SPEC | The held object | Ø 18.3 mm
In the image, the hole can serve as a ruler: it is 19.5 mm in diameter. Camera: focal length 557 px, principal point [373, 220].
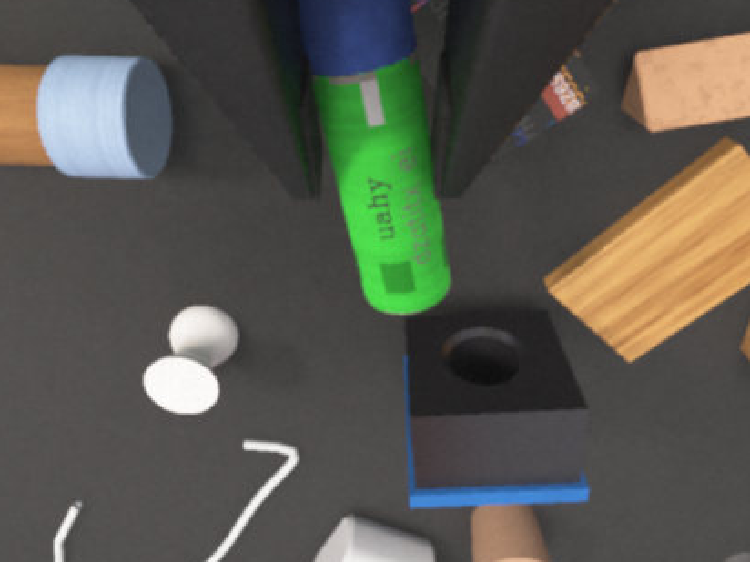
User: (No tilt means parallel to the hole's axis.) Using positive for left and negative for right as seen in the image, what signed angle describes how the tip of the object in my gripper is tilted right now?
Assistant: -5°
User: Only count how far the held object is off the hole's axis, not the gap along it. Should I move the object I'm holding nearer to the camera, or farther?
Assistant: I should move it farther.
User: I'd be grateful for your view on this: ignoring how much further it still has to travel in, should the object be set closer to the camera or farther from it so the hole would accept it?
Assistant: farther
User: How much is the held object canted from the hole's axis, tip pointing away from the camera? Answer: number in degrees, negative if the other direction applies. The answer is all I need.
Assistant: +6
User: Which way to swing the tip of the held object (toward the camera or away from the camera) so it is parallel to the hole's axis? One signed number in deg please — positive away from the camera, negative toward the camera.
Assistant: -6
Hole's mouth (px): [484, 354]
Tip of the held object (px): [407, 285]
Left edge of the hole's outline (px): [448, 354]
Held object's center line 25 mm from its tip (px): [387, 184]
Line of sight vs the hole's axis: 49°
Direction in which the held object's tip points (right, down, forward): [0.18, 0.83, 0.53]
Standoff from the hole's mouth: 37 mm
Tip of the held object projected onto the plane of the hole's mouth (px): [417, 413]
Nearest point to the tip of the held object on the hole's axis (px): [484, 234]
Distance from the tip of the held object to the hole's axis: 27 mm
